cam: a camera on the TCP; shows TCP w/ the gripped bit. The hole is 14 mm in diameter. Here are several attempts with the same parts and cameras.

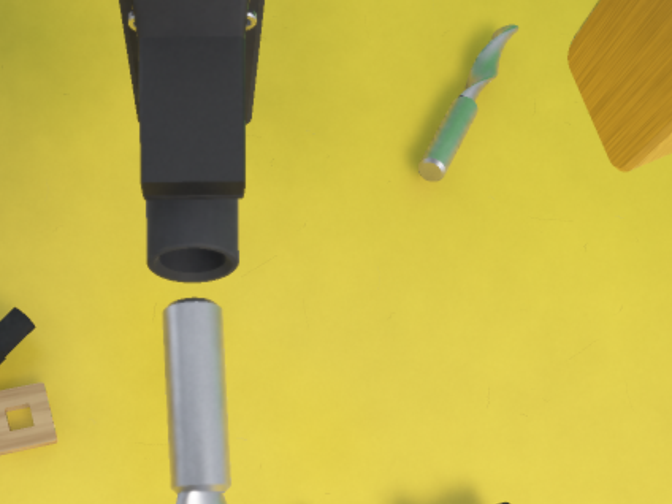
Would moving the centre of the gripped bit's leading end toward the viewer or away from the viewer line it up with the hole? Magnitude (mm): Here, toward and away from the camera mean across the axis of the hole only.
0 mm
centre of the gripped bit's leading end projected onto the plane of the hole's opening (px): (191, 265)
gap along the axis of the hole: 9 mm

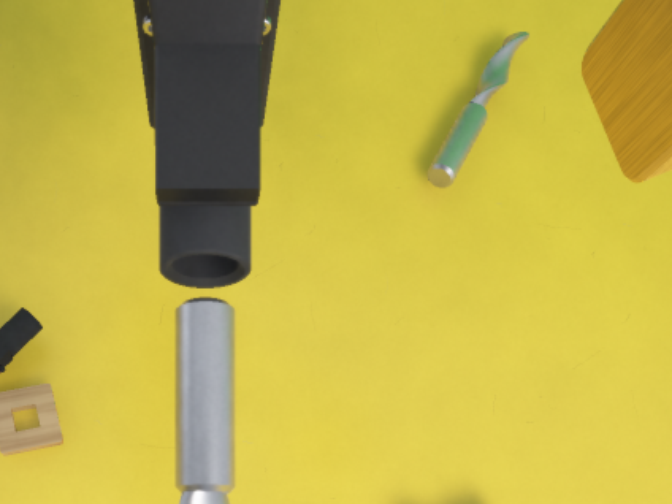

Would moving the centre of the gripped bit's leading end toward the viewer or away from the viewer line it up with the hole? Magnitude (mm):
0 mm
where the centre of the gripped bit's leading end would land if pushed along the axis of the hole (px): (205, 271)
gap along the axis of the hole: 7 mm

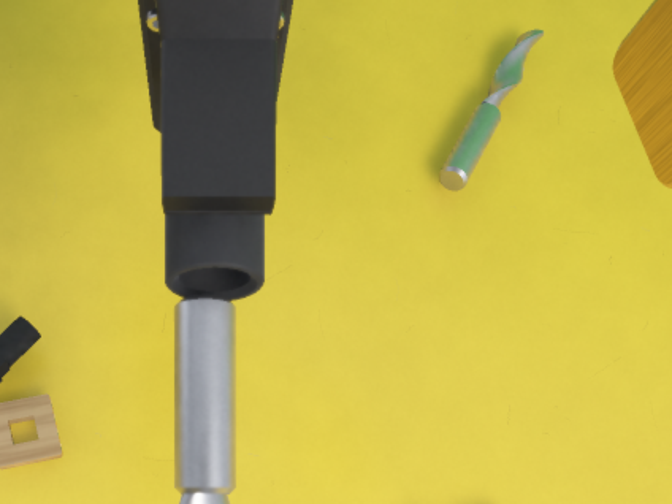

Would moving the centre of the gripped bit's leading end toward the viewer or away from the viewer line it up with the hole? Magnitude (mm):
toward, 7 mm
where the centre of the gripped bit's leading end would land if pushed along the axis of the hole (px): (205, 297)
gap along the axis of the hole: 1 mm

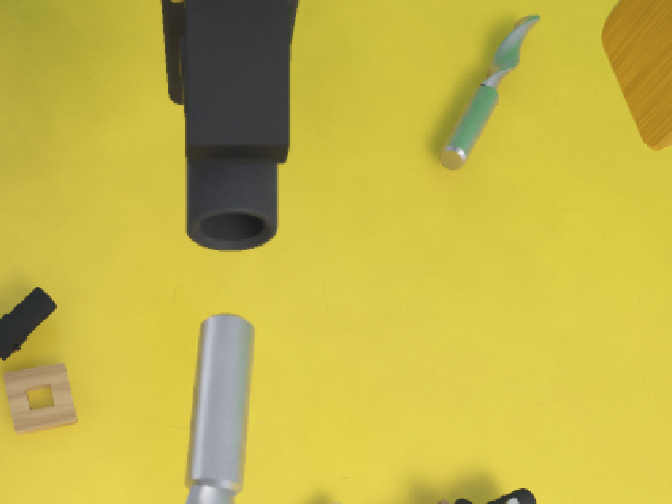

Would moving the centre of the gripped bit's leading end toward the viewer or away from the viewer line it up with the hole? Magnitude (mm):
toward, 10 mm
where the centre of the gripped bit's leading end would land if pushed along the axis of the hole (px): (227, 252)
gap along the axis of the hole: 16 mm

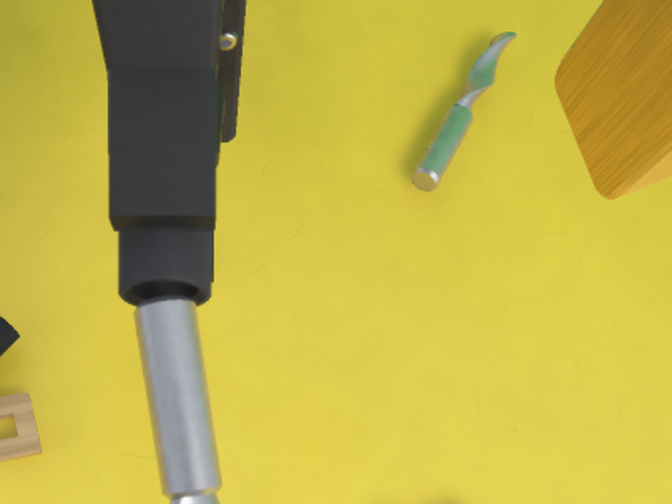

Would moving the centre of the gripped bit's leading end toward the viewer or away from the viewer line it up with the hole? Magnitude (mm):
away, 3 mm
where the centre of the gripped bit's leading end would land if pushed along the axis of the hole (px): (163, 290)
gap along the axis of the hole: 3 mm
